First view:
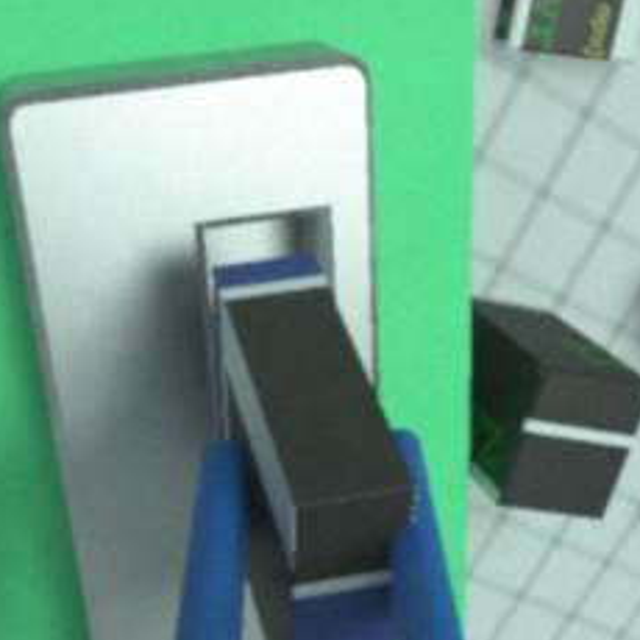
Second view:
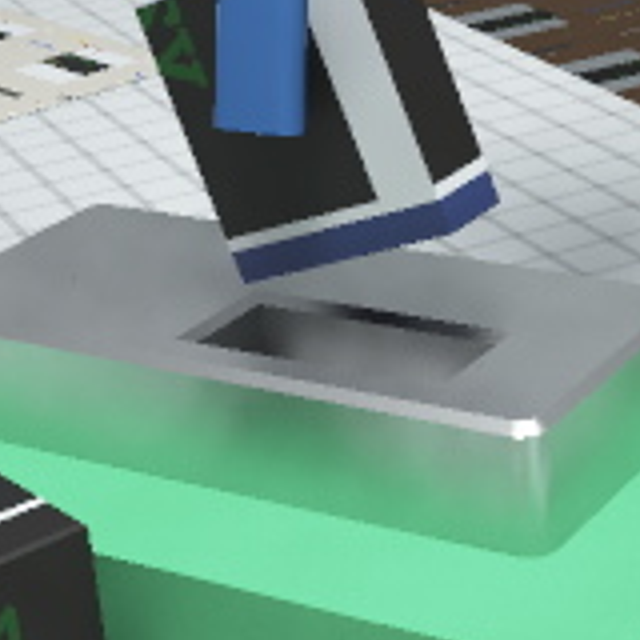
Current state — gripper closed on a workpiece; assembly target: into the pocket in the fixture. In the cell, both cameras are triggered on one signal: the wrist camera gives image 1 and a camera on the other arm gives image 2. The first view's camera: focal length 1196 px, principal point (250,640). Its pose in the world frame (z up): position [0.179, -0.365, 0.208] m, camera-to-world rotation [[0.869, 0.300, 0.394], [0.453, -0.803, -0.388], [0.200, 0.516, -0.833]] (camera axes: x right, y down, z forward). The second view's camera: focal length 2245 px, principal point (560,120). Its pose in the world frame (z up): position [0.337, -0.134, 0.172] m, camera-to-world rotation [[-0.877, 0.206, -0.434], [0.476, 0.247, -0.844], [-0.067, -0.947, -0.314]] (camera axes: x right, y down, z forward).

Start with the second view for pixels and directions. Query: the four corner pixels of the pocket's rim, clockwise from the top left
(189,336), (257,294), (497,335), (436,381)
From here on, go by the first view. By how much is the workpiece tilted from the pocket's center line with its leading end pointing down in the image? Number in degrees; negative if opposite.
-19
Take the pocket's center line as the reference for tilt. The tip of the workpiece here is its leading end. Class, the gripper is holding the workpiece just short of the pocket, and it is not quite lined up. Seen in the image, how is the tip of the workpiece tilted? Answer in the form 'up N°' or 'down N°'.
up 19°
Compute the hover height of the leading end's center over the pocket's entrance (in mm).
12.3
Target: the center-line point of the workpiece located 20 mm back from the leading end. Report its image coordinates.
(301,489)
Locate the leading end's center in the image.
(263,383)
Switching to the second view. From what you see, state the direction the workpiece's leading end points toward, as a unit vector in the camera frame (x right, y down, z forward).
[0.35, 0.93, 0.14]
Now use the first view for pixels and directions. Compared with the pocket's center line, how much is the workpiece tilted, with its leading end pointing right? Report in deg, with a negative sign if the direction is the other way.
-2
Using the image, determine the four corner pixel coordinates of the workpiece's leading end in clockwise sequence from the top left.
(211,266), (313,251), (306,479), (221,493)
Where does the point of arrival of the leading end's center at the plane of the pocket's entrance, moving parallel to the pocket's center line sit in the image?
(244,353)
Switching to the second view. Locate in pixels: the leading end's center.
(370,244)
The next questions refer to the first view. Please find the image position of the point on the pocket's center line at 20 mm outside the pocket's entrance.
(309,424)
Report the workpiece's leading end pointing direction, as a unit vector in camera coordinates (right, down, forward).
[-0.22, -0.76, 0.61]
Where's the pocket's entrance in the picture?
(275,371)
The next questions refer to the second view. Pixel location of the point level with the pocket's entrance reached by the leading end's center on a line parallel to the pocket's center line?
(378,327)
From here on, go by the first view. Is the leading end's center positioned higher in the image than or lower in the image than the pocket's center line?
higher
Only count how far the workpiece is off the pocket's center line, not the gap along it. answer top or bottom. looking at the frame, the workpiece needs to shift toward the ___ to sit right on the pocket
bottom
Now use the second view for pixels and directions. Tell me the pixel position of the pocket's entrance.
(342,335)
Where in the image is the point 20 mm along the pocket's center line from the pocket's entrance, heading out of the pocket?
(327,197)
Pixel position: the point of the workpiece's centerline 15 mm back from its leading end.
(330,141)
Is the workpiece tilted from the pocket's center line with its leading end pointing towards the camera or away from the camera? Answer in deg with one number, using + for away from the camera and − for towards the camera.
-12
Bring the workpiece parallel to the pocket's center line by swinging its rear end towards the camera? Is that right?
yes
